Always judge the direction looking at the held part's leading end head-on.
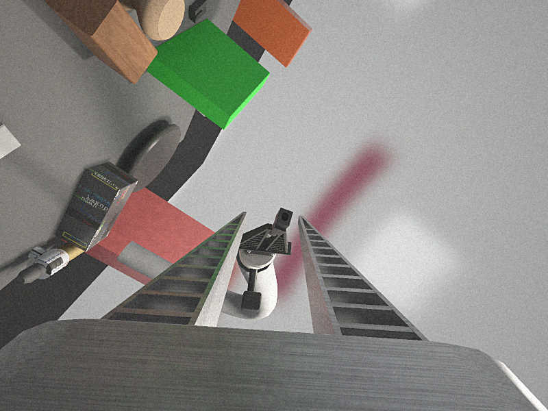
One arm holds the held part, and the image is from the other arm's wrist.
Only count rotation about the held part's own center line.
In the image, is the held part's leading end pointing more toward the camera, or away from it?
toward
